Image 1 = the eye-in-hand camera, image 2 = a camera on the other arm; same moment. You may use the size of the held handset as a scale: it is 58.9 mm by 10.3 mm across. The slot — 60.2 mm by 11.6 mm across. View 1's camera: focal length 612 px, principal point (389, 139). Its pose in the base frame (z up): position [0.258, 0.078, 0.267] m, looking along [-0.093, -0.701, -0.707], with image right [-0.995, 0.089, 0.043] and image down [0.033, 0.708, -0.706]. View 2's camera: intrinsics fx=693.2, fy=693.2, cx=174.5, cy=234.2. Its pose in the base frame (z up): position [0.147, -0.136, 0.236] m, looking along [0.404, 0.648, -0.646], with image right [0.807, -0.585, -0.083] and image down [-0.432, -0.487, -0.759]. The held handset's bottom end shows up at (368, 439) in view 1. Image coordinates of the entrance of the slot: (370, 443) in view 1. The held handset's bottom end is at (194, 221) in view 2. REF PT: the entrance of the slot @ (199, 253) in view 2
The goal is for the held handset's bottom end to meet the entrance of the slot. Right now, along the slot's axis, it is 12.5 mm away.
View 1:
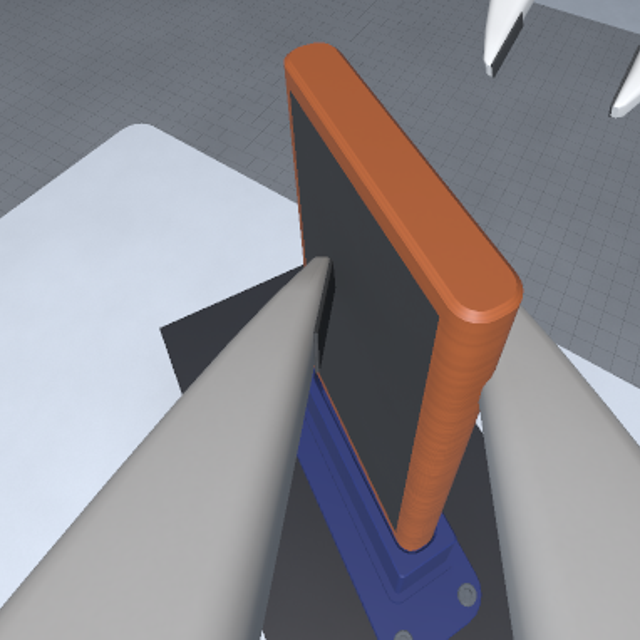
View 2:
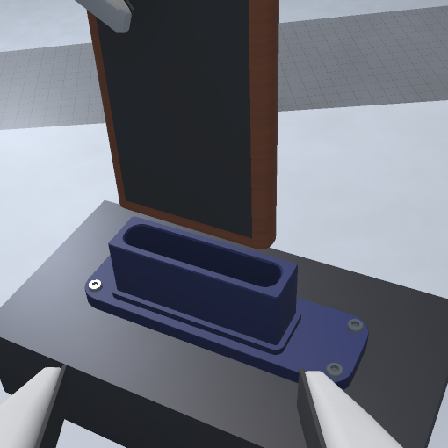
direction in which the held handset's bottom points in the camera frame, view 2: [0.08, 0.76, 0.65]
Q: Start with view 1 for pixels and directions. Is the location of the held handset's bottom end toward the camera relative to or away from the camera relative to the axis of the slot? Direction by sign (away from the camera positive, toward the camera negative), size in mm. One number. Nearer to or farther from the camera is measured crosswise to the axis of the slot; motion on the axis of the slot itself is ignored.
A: -3.0
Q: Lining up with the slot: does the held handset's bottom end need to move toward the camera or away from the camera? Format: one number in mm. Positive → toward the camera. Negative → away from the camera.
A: -3.0
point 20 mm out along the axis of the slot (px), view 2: (196, 209)
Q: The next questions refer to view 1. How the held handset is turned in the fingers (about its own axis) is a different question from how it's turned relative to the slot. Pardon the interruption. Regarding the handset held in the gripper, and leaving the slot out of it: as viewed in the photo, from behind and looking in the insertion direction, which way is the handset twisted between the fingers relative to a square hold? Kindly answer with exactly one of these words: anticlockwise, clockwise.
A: anticlockwise
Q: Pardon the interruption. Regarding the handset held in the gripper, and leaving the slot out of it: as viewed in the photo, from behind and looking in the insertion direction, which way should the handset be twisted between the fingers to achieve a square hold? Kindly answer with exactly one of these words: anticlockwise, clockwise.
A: clockwise
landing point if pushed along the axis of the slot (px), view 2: (196, 248)
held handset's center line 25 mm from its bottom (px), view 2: (189, 160)
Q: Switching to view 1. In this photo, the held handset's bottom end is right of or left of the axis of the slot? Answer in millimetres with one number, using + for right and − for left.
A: -0.6
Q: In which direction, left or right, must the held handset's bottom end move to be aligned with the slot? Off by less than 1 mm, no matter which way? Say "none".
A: none
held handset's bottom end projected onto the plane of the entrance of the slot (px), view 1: (367, 454)
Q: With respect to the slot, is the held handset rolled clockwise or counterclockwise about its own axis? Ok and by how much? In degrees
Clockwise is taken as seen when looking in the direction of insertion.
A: 1.1 deg clockwise
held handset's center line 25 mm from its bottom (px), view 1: (370, 403)
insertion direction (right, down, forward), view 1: [-0.04, 0.71, 0.71]
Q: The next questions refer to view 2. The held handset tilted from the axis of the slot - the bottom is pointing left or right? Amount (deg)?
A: 0.0 deg
